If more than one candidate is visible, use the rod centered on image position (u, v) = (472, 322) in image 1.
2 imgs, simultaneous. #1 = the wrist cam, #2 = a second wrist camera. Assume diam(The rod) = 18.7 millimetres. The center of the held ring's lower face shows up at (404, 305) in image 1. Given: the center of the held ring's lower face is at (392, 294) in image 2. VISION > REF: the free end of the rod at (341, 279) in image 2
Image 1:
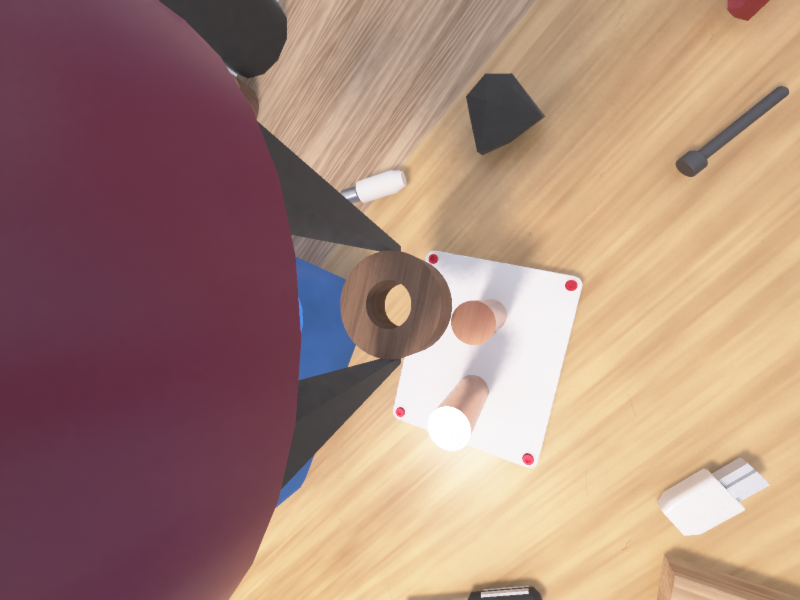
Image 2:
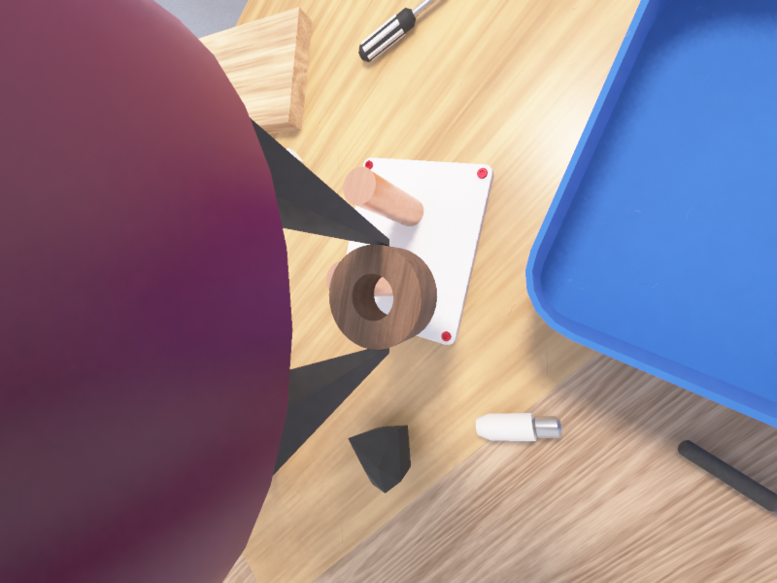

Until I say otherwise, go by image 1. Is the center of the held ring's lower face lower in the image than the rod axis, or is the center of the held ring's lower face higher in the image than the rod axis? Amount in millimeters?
Higher, 7 mm

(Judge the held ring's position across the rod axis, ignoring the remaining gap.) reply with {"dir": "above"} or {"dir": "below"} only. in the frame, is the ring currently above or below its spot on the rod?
{"dir": "above"}

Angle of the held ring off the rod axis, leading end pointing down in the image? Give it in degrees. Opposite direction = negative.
+2

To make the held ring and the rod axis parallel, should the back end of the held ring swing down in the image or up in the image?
Down
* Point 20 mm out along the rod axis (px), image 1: (464, 326)
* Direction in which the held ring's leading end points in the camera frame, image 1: [0.36, 0.04, 0.93]
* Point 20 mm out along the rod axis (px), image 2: (315, 278)
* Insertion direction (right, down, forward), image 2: [0.45, 0.00, 0.89]
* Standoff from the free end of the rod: 2 mm
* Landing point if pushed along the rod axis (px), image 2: (394, 294)
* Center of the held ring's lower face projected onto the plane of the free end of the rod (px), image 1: (406, 305)
